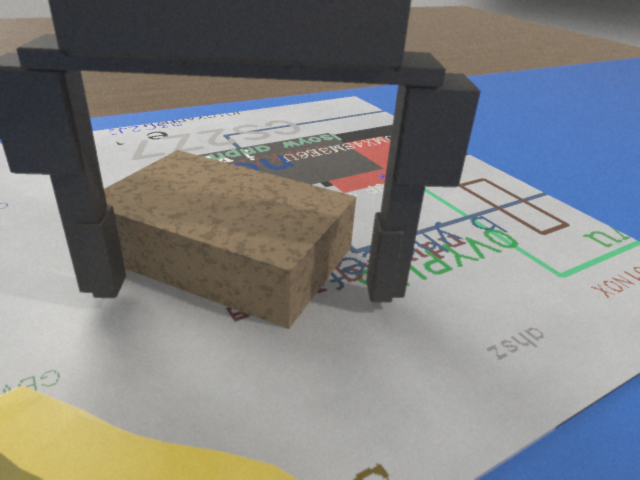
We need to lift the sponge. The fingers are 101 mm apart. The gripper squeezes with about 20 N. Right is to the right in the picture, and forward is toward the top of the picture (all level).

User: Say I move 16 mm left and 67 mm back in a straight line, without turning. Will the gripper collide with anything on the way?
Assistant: Yes
